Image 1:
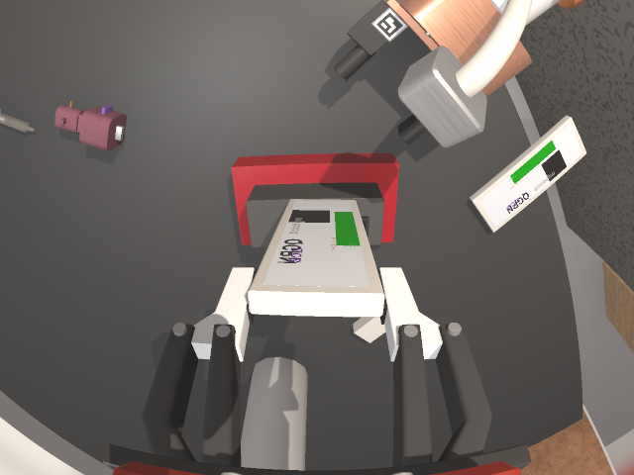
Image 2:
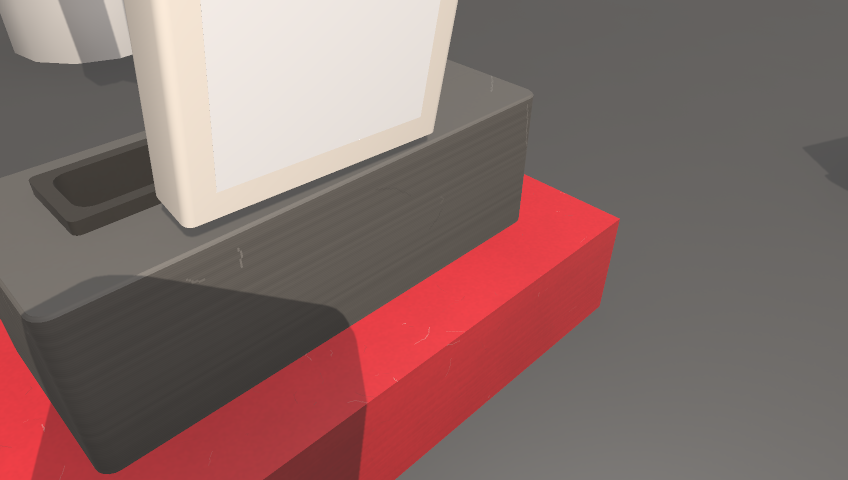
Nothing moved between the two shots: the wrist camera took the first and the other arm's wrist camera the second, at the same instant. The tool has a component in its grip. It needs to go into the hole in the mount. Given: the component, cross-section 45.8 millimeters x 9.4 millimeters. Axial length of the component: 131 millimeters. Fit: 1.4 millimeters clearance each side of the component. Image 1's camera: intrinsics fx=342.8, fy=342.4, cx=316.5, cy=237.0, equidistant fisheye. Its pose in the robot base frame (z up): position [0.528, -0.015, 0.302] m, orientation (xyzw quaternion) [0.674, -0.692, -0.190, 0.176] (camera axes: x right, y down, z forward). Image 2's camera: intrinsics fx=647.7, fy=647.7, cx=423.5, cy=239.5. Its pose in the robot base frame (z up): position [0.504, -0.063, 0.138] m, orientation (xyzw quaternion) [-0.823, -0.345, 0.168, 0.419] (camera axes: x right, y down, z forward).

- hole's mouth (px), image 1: (331, 228)
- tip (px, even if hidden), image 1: (322, 205)
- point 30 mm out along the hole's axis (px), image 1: (333, 251)
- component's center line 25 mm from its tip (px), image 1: (321, 215)
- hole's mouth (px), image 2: (212, 140)
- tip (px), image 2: (309, 161)
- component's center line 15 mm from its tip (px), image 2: (313, 74)
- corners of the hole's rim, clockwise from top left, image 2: (46, 178), (308, 89), (348, 109), (79, 211)
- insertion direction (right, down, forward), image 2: [-0.01, 0.81, 0.59]
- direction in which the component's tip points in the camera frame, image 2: [-0.15, 0.72, 0.67]
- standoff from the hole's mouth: 1.3 mm
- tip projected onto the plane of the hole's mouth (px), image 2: (310, 169)
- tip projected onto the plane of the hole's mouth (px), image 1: (322, 204)
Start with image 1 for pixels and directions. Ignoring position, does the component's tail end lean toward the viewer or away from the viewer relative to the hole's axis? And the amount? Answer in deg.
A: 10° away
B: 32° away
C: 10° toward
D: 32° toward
C
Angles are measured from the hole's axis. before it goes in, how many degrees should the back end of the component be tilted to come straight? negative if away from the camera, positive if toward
-10°
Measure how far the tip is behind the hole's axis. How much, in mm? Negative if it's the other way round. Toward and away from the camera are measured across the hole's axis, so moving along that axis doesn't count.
-18.9
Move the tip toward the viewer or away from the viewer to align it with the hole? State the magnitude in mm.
away, 18.9 mm
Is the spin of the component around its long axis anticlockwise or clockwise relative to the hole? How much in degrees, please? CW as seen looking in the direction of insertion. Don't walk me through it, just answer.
clockwise, 2°
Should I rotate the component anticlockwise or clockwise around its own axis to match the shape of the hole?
anticlockwise
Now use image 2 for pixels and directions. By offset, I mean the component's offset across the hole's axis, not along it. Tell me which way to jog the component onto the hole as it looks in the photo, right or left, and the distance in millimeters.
Left, 14.7 millimeters
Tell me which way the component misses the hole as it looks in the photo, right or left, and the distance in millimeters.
Right, 14.7 millimeters
